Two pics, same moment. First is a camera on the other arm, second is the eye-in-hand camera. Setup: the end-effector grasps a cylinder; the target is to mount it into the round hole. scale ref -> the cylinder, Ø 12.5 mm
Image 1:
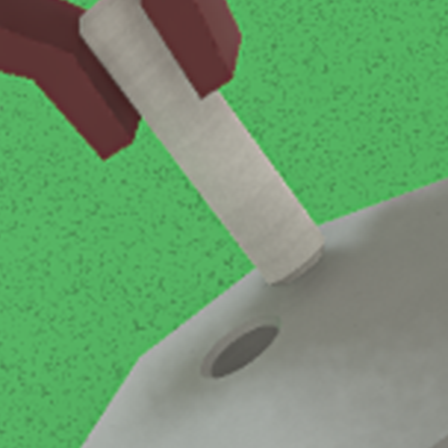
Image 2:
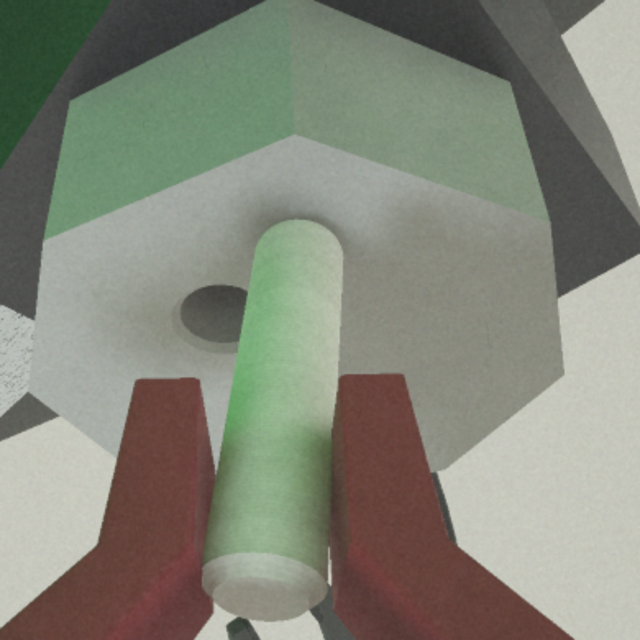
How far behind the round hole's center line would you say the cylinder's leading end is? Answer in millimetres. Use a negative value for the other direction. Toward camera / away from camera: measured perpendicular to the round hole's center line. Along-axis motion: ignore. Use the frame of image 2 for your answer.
-15
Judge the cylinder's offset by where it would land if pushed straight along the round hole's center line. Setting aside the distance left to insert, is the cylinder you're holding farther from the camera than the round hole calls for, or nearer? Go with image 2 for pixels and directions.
Nearer
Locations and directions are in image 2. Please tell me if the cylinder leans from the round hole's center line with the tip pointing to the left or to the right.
right
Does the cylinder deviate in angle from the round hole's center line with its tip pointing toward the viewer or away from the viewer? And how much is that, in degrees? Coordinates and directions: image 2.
away, 8°
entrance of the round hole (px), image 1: (240, 346)
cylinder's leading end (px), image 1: (301, 267)
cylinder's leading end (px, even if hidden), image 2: (299, 252)
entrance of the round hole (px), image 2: (222, 321)
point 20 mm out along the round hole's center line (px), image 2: (220, 425)
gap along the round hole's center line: 1 mm
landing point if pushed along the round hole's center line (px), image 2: (299, 247)
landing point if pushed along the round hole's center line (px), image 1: (304, 272)
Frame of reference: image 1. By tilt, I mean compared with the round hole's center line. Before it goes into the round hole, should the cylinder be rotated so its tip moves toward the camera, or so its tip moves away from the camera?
It should be rotated so its tip moves away from the camera.
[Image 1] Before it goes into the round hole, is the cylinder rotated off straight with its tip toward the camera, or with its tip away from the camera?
It's rotated with its tip toward the camera.
